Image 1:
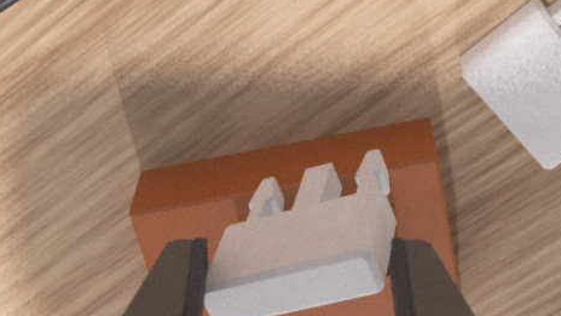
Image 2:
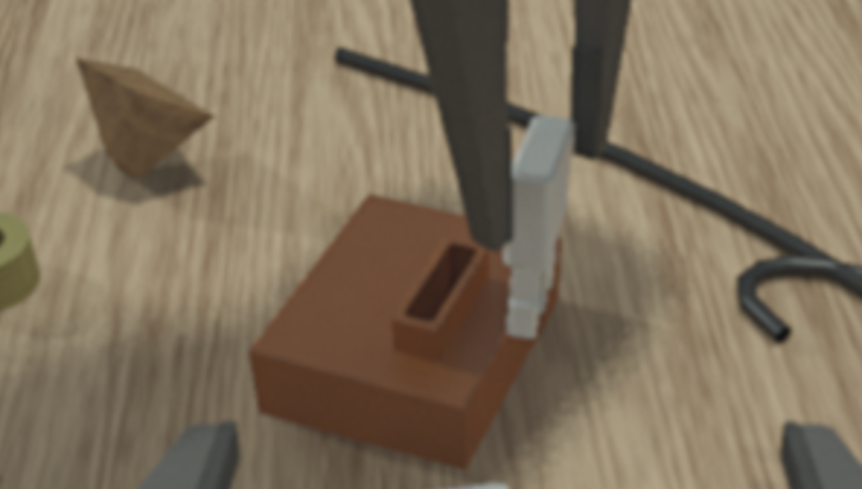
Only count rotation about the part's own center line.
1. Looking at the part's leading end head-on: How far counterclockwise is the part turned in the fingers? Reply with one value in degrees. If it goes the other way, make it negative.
-22
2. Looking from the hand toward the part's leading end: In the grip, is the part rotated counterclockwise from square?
Yes
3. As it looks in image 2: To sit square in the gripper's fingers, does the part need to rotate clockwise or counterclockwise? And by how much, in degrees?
Clockwise, 22°
